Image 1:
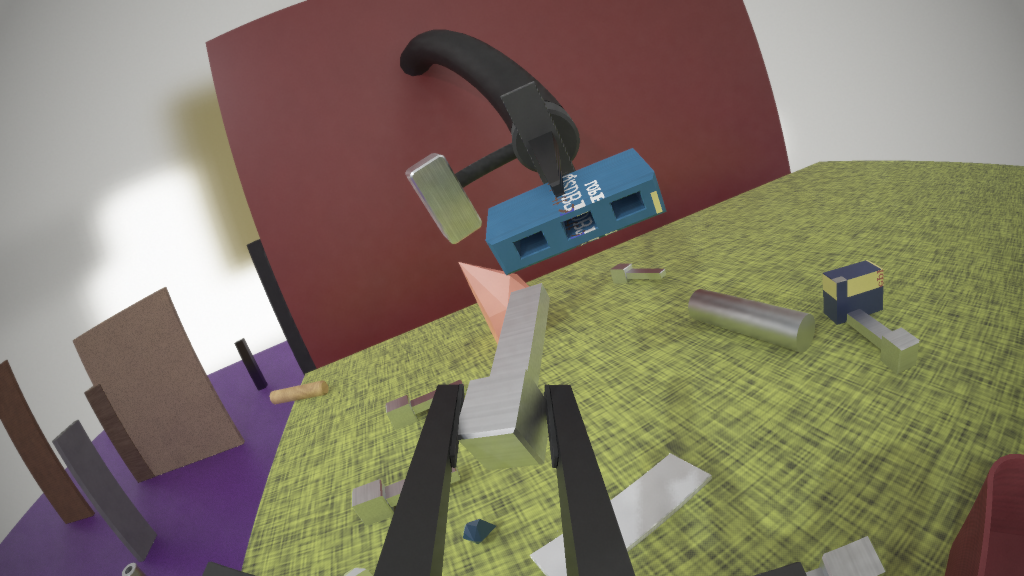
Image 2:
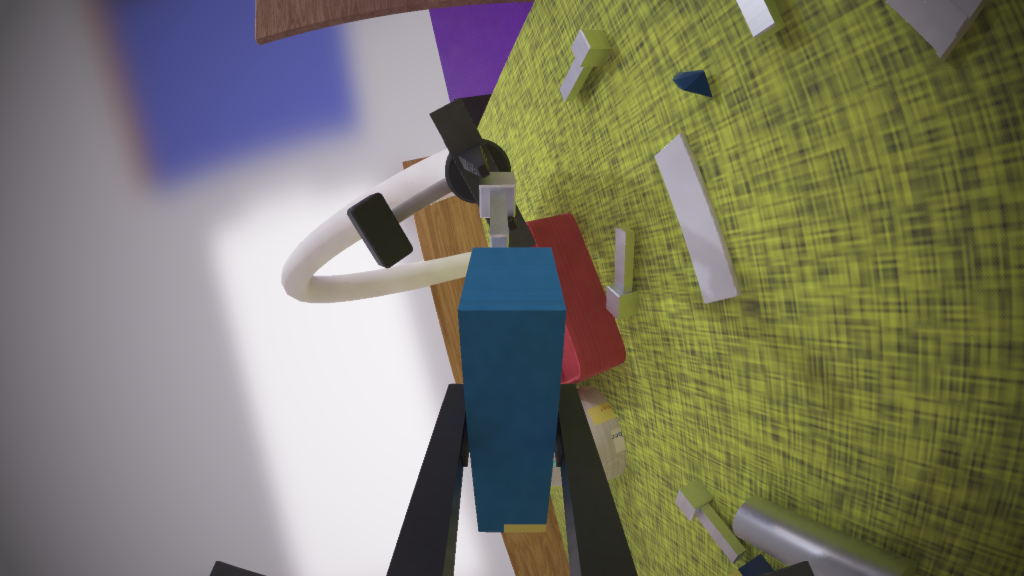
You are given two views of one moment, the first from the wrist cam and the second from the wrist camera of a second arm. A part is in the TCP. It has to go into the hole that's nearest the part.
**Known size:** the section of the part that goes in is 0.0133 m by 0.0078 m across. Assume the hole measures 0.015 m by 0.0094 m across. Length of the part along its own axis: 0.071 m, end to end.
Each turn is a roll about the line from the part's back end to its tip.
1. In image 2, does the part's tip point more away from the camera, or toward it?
toward

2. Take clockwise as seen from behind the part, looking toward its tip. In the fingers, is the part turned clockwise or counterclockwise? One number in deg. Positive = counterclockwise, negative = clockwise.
27

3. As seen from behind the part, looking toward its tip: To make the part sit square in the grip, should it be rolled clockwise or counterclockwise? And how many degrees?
clockwise, 27°

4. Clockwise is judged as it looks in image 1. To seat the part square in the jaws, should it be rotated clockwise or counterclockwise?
clockwise
